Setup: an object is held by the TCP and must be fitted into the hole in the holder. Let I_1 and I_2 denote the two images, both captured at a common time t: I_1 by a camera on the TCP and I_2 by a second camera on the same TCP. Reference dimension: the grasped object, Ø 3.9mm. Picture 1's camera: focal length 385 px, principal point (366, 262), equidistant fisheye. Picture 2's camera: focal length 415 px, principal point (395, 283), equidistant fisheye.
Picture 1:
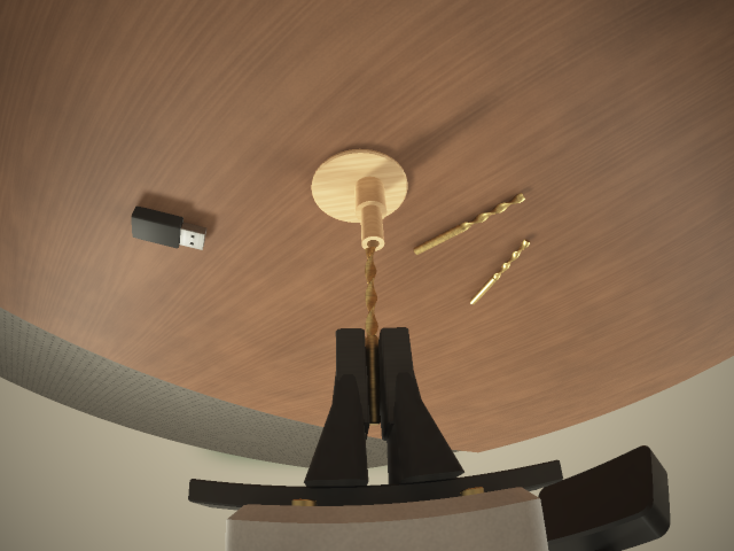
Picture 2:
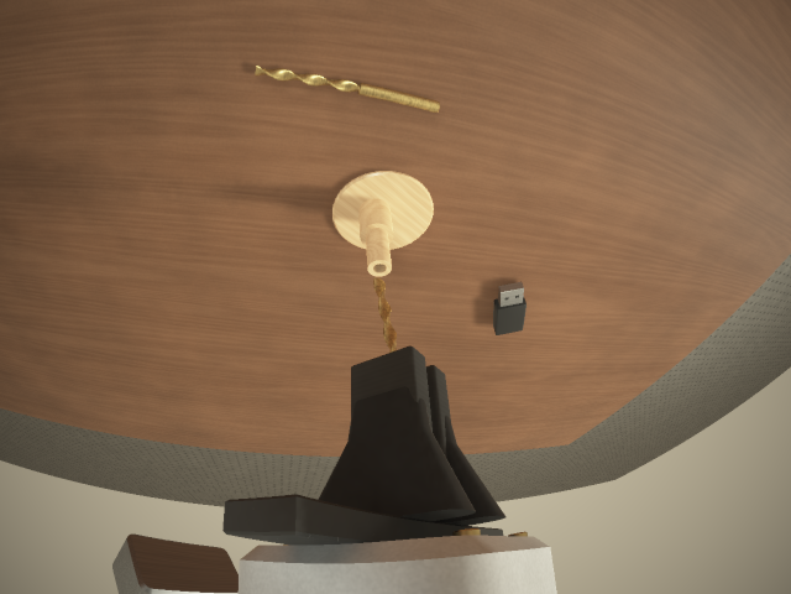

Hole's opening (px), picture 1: (373, 243)
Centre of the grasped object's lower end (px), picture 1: (370, 248)
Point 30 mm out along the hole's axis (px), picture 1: (378, 319)
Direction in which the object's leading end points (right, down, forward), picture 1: [-0.01, -0.84, 0.54]
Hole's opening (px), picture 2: (379, 268)
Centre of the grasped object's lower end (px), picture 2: (378, 280)
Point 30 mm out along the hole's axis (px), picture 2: (387, 346)
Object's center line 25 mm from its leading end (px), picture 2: (392, 343)
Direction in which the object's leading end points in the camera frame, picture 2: [-0.18, -0.73, 0.66]
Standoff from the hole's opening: 3.4 mm
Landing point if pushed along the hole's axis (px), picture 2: (377, 272)
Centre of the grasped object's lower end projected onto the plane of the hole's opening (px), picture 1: (369, 241)

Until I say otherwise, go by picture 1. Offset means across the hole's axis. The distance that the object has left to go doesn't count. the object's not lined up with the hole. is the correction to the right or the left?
to the right

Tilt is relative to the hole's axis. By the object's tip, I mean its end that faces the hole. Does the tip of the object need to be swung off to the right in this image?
No.

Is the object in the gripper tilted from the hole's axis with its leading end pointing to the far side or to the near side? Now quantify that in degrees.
Near side, 5 degrees

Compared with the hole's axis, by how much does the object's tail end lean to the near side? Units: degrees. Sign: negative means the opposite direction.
-5

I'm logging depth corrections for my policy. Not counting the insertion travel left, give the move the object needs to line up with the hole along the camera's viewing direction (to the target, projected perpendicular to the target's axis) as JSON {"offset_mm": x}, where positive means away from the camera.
{"offset_mm": 1.6}

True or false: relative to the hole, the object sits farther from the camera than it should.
False
